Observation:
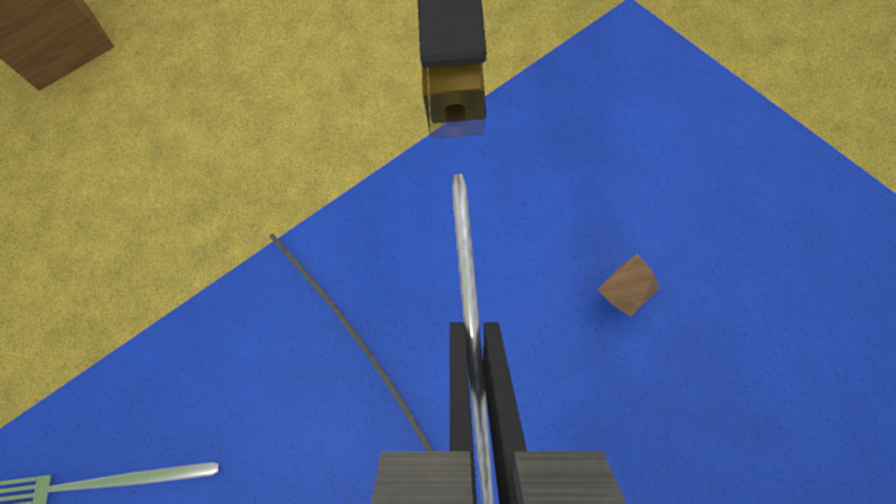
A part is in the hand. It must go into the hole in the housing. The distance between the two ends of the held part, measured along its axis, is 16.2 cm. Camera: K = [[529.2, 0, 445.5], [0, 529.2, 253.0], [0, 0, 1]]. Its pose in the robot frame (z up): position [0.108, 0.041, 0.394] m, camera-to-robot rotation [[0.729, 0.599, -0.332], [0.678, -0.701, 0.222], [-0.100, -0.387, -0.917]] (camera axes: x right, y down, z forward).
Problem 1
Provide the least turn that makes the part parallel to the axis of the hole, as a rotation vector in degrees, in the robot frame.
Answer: [-7, -7, -1]
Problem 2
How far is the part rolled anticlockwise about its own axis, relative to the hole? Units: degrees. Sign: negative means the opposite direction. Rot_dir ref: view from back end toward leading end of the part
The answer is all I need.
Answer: -4
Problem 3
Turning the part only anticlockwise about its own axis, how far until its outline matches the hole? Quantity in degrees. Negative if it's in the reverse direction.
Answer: 4
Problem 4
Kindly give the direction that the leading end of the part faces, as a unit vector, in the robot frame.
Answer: [-0.71, 0.67, 0.22]
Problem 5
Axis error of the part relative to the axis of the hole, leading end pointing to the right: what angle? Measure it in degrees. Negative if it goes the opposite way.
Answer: -1
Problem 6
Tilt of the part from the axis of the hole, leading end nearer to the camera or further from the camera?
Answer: Nearer
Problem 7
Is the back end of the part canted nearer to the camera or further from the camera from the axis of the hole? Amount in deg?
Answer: 10° further
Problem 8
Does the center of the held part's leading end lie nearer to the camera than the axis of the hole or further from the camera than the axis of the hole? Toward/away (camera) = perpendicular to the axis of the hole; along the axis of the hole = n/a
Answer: Further
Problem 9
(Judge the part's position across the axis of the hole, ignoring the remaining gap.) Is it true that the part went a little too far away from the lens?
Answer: Yes
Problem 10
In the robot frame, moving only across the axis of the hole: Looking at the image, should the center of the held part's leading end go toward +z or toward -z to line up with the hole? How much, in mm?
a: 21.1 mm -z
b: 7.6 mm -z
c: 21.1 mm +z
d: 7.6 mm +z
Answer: c
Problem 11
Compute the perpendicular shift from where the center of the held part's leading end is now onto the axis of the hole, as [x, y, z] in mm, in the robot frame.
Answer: [1.7, 0.2, 21.1]
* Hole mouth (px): [455, 116]
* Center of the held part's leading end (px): [458, 177]
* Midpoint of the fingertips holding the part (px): [473, 346]
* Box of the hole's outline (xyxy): [443, 103, 466, 127]
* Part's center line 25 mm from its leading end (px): [465, 260]
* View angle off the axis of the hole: 55°
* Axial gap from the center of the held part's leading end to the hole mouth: 6.6 mm
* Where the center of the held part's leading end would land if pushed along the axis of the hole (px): [456, 157]
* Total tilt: 10°
